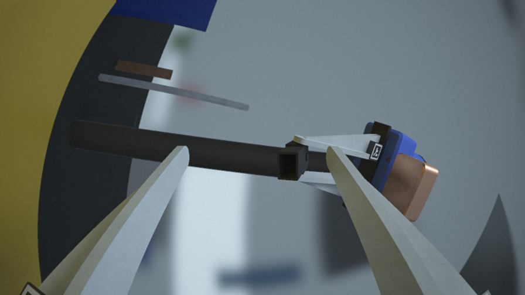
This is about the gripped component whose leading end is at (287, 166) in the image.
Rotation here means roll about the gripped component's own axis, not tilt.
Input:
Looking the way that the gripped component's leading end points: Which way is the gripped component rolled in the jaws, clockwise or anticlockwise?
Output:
clockwise

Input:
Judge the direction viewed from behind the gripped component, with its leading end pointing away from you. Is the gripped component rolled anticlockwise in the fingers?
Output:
no

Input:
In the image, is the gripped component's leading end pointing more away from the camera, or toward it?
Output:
toward
